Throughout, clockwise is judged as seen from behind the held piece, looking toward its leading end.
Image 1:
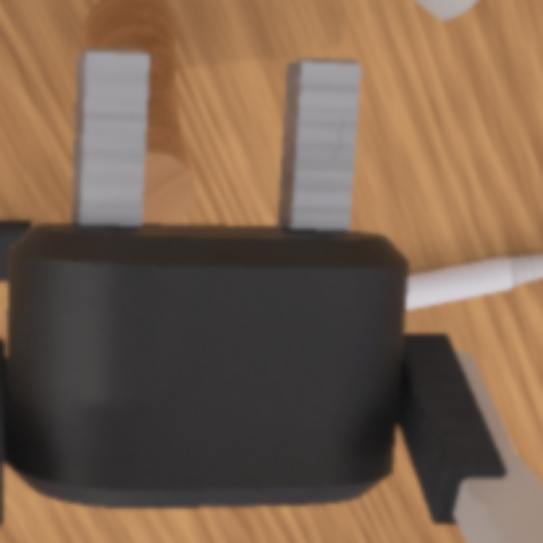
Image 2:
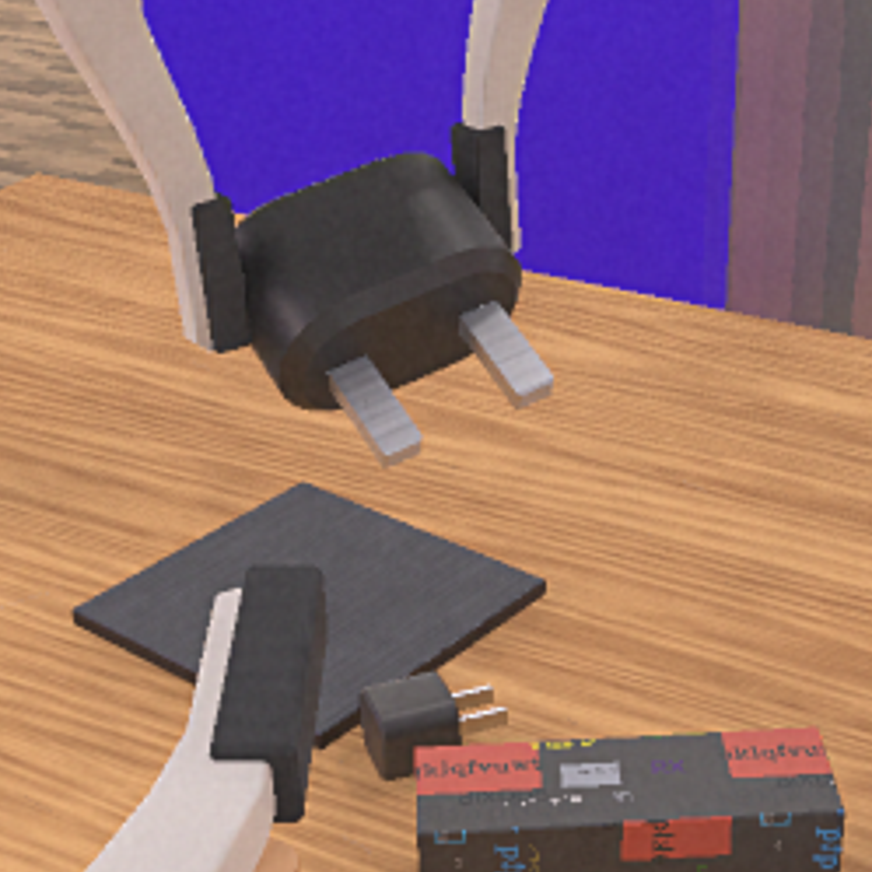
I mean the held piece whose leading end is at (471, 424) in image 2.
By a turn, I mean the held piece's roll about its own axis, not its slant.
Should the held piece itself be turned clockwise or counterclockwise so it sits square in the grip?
Counterclockwise
